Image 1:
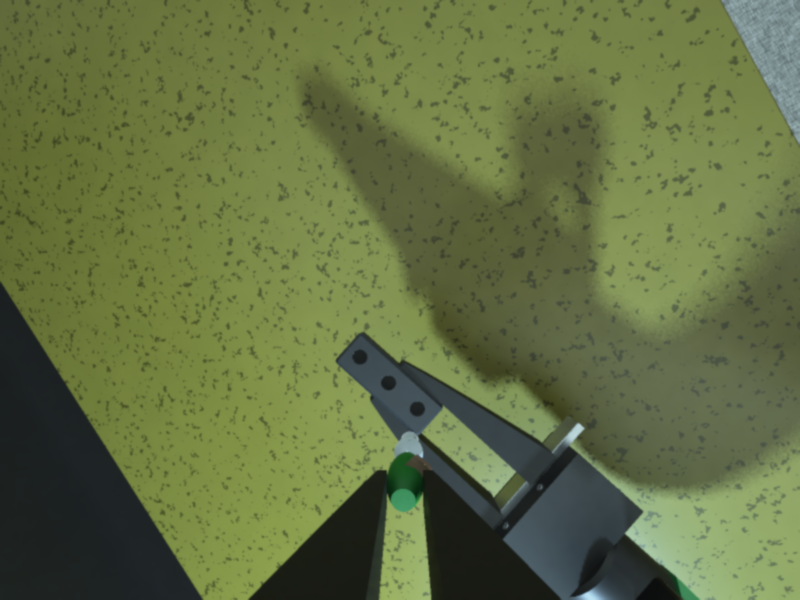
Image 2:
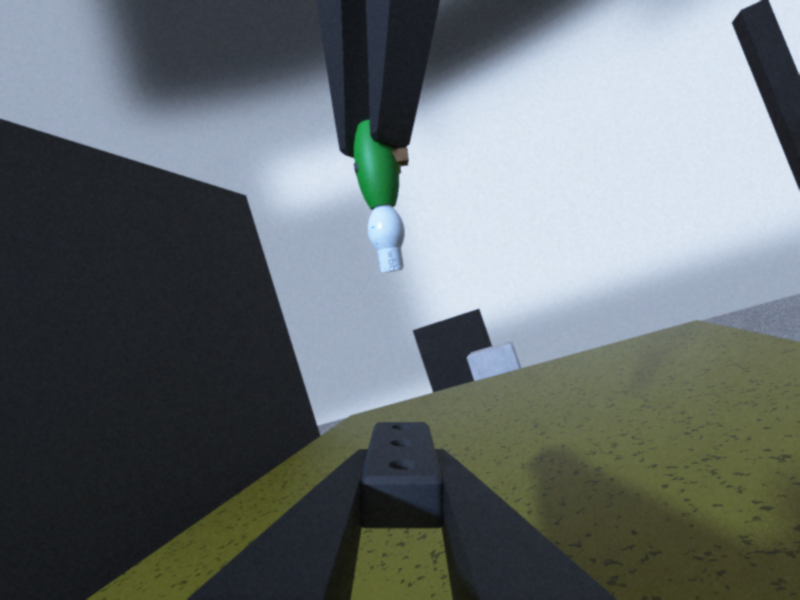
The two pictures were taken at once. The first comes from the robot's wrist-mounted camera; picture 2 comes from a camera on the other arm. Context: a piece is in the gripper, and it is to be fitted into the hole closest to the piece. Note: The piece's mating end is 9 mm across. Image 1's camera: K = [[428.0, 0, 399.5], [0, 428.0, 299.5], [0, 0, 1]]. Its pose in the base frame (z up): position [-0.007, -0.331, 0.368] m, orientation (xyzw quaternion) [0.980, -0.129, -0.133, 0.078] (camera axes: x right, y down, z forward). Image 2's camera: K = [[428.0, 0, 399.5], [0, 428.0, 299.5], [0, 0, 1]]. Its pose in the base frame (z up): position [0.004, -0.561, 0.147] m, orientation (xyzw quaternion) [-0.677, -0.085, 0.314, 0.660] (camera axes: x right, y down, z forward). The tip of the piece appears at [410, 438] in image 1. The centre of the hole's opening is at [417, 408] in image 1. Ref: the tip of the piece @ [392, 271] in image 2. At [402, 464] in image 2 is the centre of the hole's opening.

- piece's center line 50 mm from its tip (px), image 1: [404, 493]
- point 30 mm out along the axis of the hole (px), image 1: [418, 419]
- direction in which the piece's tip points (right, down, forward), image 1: [0.07, -0.12, 0.99]
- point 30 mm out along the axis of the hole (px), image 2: [402, 379]
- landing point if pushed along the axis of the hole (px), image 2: [392, 460]
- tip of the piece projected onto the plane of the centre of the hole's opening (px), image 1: [408, 408]

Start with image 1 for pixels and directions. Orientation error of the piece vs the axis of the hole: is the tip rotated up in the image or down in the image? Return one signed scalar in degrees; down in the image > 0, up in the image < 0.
-8

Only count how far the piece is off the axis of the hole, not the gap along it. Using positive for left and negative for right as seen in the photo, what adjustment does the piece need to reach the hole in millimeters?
-6 mm

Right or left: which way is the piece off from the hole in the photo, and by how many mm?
Left, 6 mm

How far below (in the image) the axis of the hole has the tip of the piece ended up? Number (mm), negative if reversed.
0

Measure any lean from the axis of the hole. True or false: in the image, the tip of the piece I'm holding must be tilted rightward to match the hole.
False

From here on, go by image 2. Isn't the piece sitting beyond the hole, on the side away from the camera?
Yes

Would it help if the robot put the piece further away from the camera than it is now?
No
